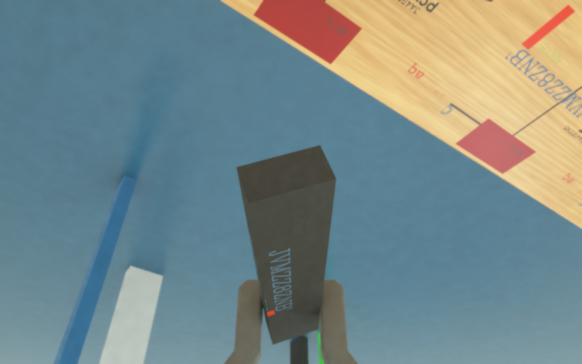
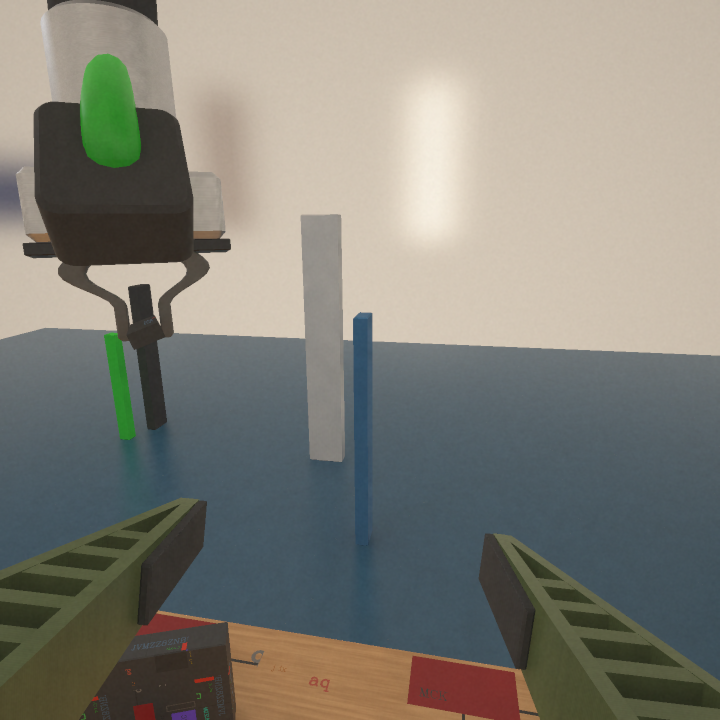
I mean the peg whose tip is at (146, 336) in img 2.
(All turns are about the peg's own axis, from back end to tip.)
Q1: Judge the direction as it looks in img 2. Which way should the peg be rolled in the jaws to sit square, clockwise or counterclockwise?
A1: clockwise
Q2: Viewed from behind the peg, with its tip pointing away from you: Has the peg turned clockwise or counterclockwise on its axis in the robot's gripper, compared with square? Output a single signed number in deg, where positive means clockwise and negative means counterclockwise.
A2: +18.1
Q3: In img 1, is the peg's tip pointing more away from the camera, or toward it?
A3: toward
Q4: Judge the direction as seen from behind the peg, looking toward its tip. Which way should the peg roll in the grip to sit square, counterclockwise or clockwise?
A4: counterclockwise
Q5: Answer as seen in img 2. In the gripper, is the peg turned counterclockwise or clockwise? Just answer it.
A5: counterclockwise
